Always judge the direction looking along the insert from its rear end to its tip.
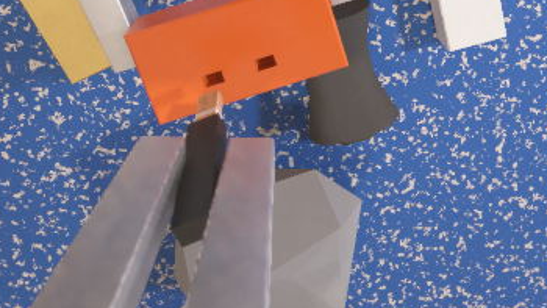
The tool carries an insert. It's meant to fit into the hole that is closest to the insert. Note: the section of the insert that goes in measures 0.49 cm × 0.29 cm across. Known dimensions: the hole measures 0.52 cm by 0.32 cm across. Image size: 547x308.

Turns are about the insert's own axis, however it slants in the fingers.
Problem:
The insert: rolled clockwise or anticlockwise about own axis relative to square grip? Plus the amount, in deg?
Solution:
22 degrees anticlockwise
